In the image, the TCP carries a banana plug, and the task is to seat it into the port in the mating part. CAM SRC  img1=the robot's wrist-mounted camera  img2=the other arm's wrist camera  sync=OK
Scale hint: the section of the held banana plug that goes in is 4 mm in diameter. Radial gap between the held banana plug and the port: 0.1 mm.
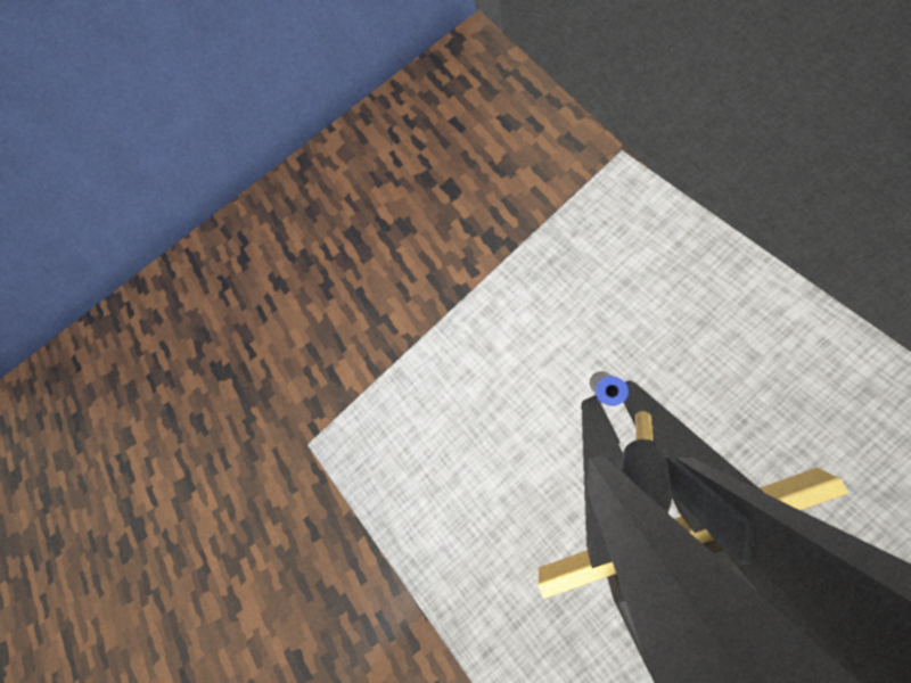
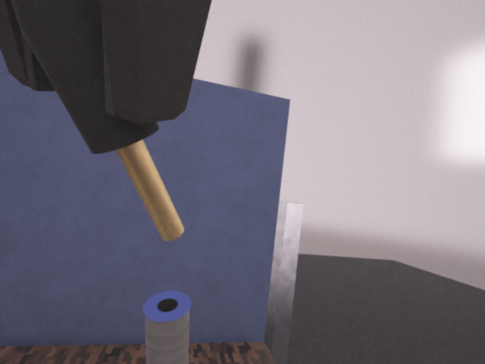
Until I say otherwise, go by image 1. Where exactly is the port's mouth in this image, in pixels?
[611, 391]

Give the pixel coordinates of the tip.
[643, 416]

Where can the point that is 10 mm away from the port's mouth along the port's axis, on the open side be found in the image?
[617, 395]

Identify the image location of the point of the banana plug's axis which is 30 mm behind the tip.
[646, 489]

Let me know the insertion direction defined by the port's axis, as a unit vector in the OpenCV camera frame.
[0.20, -0.03, 0.98]

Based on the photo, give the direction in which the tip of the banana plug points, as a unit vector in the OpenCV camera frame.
[0.35, -0.39, 0.85]

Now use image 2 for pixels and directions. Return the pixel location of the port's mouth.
[167, 305]

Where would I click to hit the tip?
[174, 235]

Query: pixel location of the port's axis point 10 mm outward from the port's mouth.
[167, 261]

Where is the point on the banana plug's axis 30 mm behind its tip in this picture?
[80, 47]

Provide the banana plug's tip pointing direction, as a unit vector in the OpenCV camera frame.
[0.26, 0.85, 0.45]

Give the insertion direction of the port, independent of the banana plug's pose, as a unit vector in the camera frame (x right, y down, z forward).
[-0.06, 0.98, 0.21]

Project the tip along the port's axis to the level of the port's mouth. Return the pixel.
[174, 328]

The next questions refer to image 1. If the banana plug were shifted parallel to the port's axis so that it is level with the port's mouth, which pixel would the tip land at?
[629, 405]

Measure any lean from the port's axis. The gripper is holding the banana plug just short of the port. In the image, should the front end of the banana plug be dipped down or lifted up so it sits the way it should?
down

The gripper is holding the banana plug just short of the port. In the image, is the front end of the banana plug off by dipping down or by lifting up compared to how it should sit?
up

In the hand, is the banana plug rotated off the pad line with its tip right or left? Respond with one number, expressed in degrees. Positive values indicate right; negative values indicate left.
21

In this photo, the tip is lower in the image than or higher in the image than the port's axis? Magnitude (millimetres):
lower, 4.5 mm

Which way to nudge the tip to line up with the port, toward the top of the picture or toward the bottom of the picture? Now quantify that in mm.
up, 4.5 mm

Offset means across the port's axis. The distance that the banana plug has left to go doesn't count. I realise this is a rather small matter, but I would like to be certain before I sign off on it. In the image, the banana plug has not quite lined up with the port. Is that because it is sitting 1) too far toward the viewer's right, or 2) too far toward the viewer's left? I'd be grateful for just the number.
1

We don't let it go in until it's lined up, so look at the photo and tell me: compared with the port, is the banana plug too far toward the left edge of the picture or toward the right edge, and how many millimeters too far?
Toward the right edge, 5.3 mm

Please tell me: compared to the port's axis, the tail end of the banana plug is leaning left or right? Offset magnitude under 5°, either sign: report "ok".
left

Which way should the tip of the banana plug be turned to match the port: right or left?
Left
